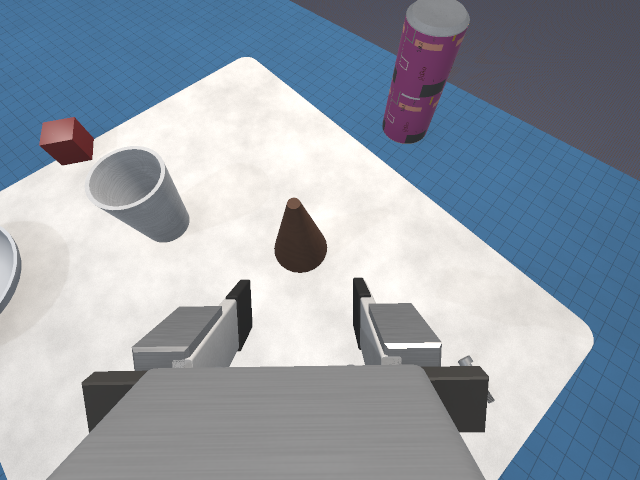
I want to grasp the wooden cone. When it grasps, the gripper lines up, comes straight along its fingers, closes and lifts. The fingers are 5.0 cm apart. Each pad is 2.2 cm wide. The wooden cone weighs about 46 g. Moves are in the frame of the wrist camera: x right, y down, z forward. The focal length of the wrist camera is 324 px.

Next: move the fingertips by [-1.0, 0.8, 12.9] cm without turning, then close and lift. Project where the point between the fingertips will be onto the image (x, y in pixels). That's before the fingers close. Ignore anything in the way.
[298, 284]

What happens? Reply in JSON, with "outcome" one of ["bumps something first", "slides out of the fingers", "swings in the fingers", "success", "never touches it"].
{"outcome": "never touches it"}
